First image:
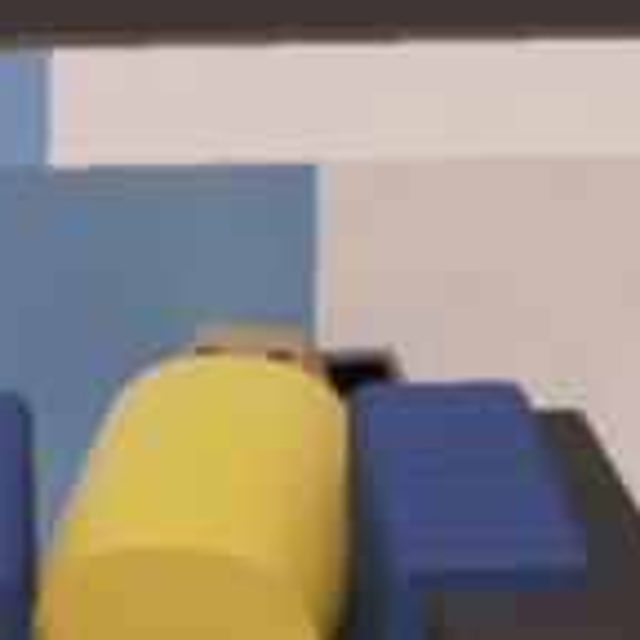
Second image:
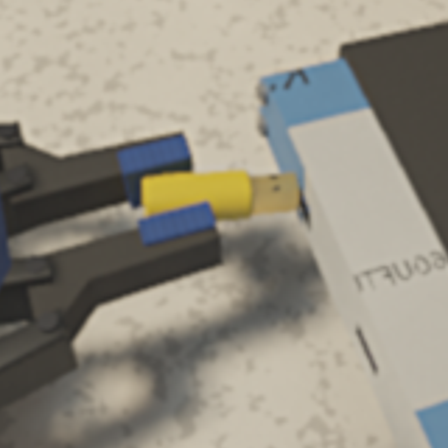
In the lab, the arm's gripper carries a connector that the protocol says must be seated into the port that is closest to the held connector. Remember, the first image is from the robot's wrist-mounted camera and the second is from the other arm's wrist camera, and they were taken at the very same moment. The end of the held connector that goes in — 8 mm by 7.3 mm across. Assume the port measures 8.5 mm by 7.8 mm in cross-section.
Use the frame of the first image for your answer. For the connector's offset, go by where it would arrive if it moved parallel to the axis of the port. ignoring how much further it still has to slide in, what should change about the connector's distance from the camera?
make it farther
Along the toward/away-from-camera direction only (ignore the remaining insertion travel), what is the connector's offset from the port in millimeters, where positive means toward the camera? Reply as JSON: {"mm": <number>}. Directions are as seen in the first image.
{"mm": 3.1}
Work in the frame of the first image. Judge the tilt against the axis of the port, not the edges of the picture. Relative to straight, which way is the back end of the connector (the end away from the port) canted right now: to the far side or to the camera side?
Camera side
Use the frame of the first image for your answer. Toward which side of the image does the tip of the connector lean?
Right
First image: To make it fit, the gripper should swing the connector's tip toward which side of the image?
Left
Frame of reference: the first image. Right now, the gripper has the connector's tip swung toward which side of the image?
Right
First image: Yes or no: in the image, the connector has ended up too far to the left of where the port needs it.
Yes
